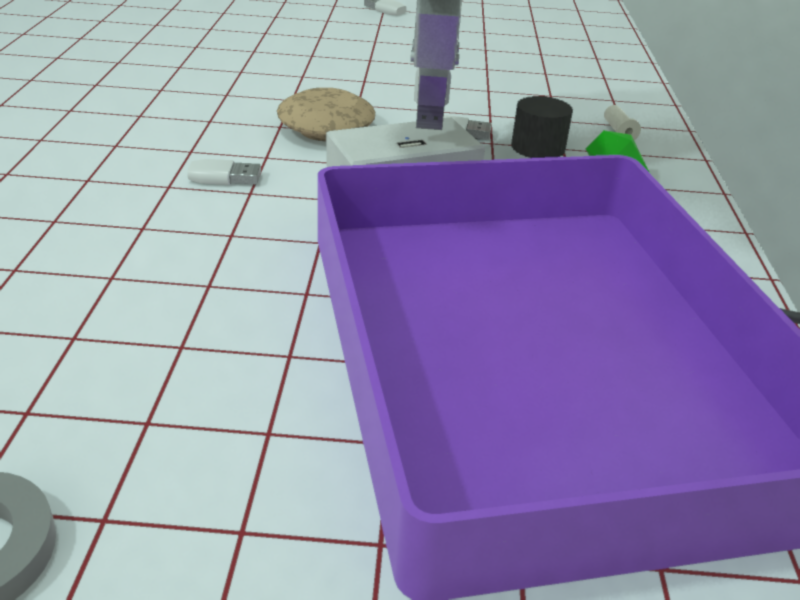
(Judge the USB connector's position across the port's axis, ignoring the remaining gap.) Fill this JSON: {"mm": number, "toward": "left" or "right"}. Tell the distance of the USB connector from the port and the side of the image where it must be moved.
{"mm": 7, "toward": "left"}
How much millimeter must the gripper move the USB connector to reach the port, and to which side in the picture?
7 mm to the left
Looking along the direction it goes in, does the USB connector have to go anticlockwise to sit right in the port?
Yes
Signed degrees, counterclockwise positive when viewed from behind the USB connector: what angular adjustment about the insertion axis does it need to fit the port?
+26
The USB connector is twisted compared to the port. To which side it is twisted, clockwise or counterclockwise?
Clockwise
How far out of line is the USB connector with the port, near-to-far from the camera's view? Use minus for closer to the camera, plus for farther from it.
+2 mm
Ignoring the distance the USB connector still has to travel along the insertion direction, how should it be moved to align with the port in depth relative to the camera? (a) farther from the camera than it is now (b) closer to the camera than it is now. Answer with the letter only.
b
